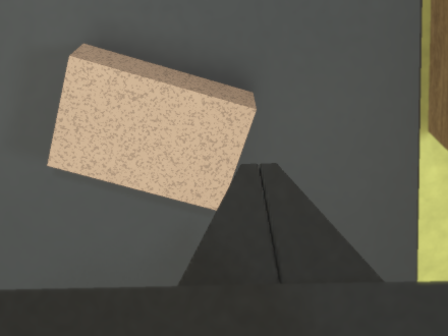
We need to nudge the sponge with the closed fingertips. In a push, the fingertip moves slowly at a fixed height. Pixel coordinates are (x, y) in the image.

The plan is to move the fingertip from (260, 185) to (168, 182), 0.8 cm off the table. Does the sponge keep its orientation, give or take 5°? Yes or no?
No
